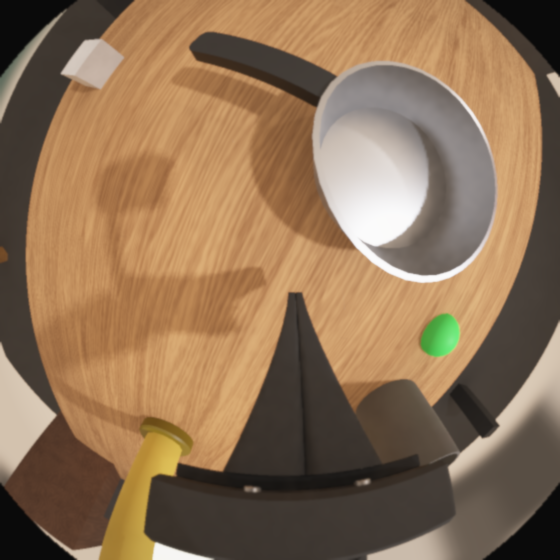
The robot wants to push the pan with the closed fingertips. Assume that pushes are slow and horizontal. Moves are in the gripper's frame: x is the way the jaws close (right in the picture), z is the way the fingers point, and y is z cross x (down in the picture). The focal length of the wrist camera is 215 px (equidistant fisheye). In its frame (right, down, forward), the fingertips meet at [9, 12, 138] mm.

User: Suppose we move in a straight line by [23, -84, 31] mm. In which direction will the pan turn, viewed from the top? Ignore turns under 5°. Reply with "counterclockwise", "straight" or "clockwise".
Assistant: clockwise

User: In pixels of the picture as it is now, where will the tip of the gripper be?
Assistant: [336, 159]

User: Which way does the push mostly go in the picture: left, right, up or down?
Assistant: up

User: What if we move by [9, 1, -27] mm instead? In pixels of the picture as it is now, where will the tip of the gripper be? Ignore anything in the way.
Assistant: [312, 333]
